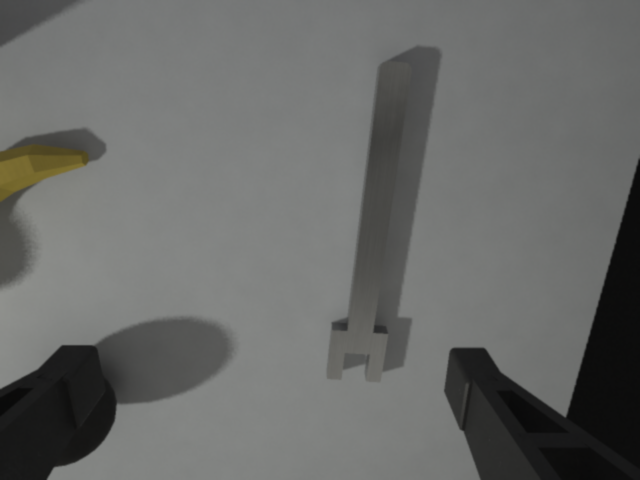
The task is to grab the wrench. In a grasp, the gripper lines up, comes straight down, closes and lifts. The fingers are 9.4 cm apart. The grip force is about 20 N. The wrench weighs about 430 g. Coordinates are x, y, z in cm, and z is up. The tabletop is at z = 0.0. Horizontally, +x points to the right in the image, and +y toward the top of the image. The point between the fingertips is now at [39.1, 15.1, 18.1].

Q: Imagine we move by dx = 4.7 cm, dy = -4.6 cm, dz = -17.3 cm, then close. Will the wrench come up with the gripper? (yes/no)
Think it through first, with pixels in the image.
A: Open fingertips: [301, 267] and [435, 268]
Their height above the table: 0.8 cm
Way in: clear.
The fingers overlap it by 0.3 cm from their tips.
Width at the pads: 1.9 cm
Once gripped, the pads press on it head-on.
Weight: about 430 g
Center of mass: [369, 254], 0.9 cm horizontally from the middle of where it's gripped
The pads can hold that.
Answer: yes

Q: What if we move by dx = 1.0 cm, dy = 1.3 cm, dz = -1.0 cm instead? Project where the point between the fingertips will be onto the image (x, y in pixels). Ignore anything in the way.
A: [310, 307]
